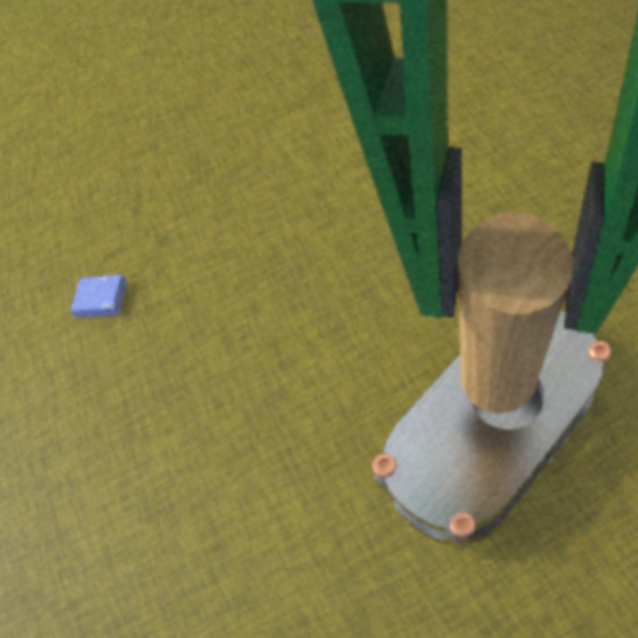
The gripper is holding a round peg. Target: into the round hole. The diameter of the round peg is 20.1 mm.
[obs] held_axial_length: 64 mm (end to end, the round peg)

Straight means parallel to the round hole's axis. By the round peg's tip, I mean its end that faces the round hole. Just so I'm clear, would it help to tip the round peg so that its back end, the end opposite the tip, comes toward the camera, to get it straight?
No
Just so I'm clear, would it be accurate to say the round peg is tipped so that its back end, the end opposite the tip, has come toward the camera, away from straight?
Yes
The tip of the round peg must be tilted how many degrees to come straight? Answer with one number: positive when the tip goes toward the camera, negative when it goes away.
+9°
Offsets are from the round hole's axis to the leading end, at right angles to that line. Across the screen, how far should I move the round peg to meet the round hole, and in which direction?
3 mm to the right
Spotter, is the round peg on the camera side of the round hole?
Yes
